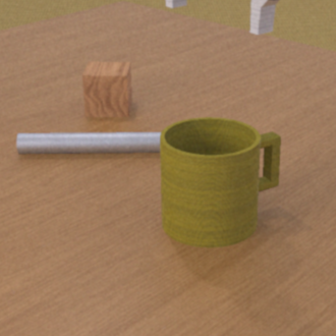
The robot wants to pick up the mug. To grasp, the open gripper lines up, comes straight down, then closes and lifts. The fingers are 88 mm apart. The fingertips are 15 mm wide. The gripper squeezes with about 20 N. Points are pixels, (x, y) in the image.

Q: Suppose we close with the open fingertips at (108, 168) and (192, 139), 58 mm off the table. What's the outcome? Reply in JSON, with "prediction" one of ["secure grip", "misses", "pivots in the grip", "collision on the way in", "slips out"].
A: {"prediction": "collision on the way in"}
